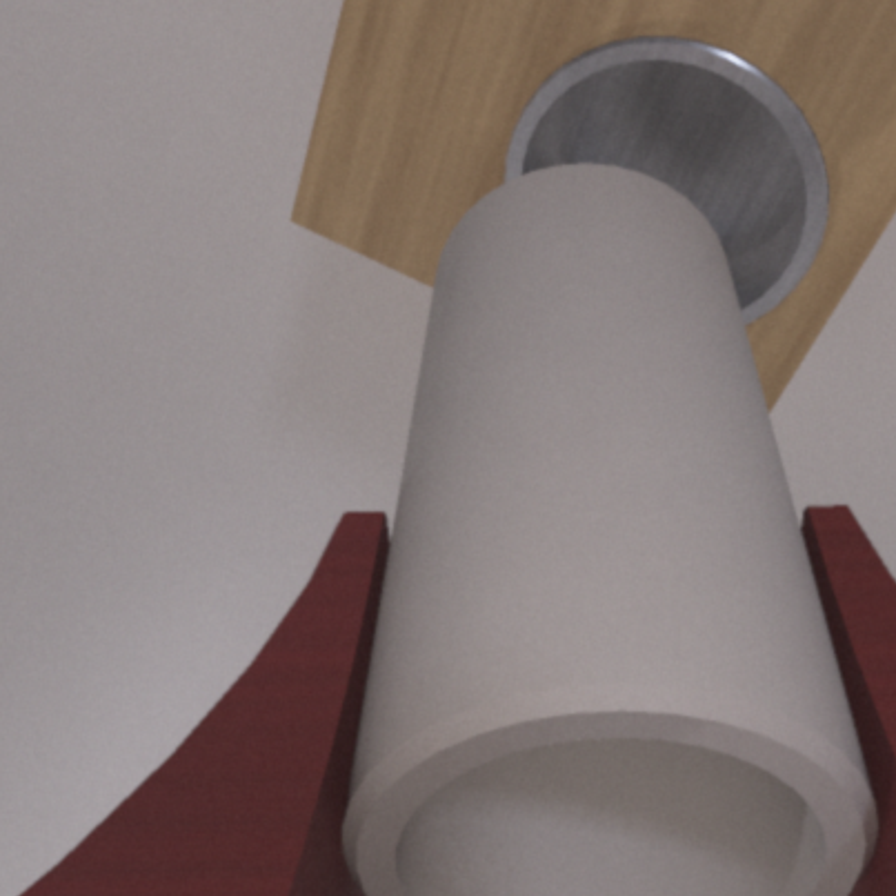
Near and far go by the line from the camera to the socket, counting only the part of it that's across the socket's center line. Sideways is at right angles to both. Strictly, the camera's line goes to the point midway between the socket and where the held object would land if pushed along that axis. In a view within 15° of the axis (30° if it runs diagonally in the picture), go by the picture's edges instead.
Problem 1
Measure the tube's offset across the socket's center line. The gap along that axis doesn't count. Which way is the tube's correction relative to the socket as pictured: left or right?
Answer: Right
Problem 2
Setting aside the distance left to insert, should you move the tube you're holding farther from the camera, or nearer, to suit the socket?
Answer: Nearer
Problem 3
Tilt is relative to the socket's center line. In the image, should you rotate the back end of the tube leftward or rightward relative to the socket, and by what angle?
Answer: Leftward, 16°
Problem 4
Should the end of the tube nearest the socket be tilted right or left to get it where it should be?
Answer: right
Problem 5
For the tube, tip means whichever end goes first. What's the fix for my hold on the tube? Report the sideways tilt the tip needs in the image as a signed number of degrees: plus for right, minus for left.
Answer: 16°
